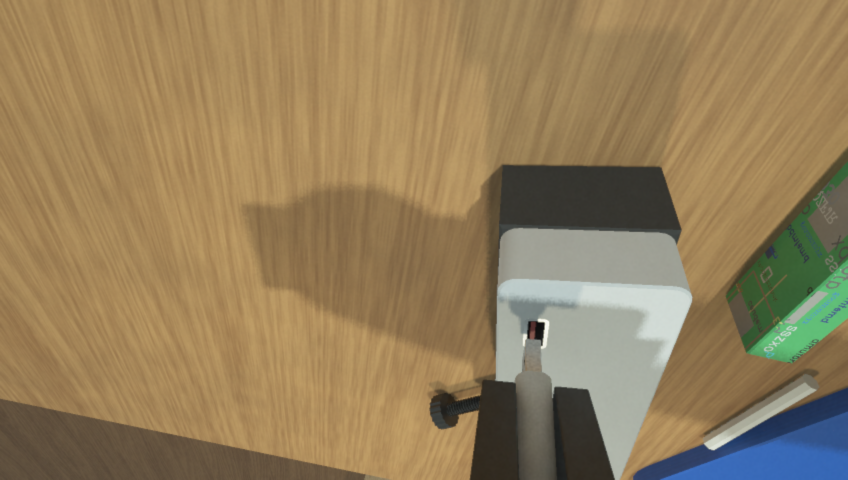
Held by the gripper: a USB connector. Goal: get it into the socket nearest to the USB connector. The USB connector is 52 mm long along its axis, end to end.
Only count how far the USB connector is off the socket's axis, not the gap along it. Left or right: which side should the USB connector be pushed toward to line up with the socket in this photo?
right
